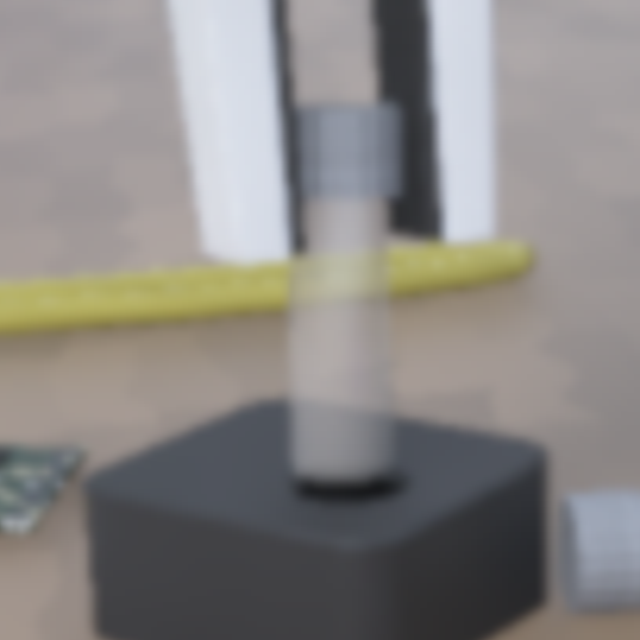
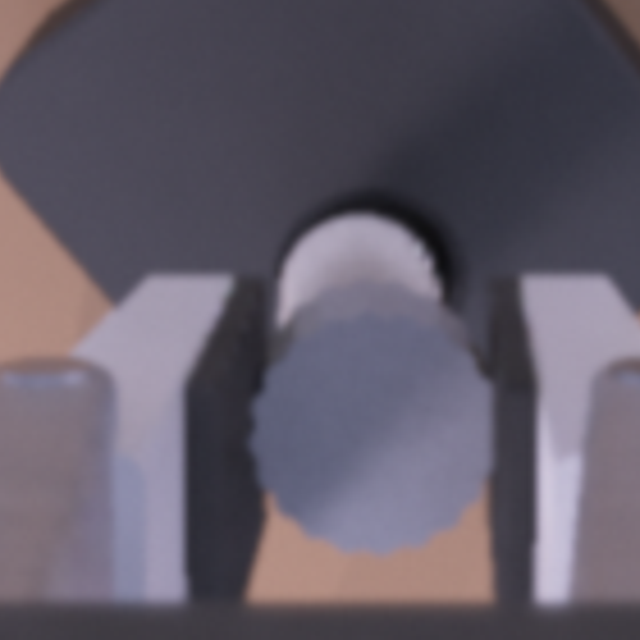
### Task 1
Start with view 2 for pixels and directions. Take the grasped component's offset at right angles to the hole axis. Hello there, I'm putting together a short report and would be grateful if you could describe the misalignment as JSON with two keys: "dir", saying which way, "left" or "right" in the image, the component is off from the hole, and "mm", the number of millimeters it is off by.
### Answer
{"dir": "left", "mm": 0.9}
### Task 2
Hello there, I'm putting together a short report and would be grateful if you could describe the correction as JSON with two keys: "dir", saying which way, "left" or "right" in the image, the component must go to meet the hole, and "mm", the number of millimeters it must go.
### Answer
{"dir": "right", "mm": 0.9}
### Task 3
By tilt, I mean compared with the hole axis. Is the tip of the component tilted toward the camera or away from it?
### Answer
away
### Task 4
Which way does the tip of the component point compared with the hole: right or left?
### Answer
Left
